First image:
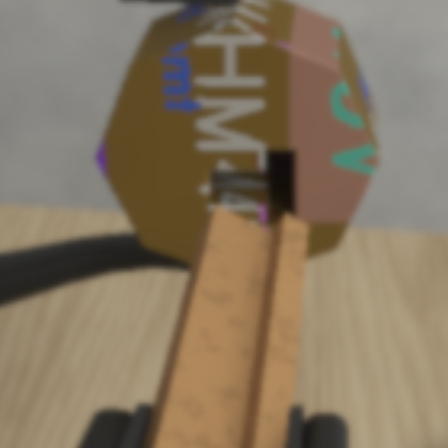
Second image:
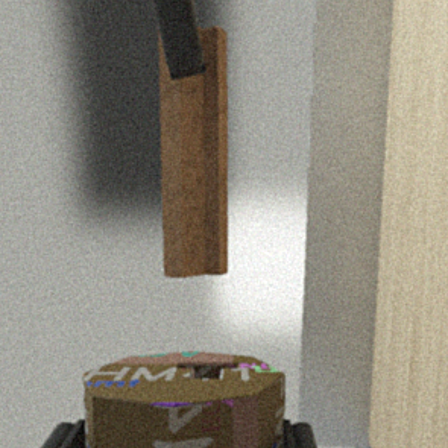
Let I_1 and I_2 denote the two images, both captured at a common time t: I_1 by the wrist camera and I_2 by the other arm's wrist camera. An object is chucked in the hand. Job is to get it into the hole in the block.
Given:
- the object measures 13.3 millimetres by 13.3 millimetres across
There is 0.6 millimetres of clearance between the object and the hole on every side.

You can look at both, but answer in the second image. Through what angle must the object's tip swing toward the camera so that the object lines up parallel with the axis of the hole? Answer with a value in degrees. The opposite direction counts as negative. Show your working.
If it were straight, the object would be seen about 86° from end-on
It's seen about 85° from end-on
Its tail end leans 86 - 85 = 1° toward the camera, so its tip points away from the camera
=> +1

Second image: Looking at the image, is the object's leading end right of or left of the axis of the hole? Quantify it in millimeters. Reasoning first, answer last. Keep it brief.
Tip at (190, 275), hole at (207, 370)
Gap along the axis ≈ 22.6 mm
Pushed straight in, it lands at (191, 368)
Its miss has a component of 16.0 px left
Scale that way ≈ 4.15 px/mm
Offset = 16.0 / 4.15 = 3.9 mm
=> left, 3.9 mm

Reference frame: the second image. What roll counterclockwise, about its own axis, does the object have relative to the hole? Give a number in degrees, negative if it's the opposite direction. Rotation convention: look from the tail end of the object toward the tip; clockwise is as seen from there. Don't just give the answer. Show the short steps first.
Across its tip, its midline runs from (169, 274) to (211, 276)
Matched to the hole, that would run from (164, 275) to (215, 275)
So it's rolled about 30° clockwise
=> -30

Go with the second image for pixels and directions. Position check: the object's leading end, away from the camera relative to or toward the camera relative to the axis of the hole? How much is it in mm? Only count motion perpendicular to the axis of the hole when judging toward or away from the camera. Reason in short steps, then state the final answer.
The second image: tip at (190, 275), hole at (207, 370)
The first image: tip at (248, 236), hole at (251, 190)
Let g be the gap along the axis, d the offset away from the second image's camera, and s the offset to the right in the second image
s ≈ -3.9 mm
In the second image it looks 22.3 mm out along the axis: 0.97 g + 0.25 d = 22.3
In the first image it looks 0.7 mm across the axis (right is positive): 0.97 d + 0.26 s = 0.7
Solving: g = 22.5 mm, d = 1.8 mm
=> away, 1.8 mm
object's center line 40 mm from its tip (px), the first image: (216, 407)
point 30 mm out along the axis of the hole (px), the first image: (234, 285)
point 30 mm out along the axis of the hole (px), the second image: (206, 244)
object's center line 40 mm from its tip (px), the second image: (187, 101)
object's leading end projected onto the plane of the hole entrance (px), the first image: (259, 169)
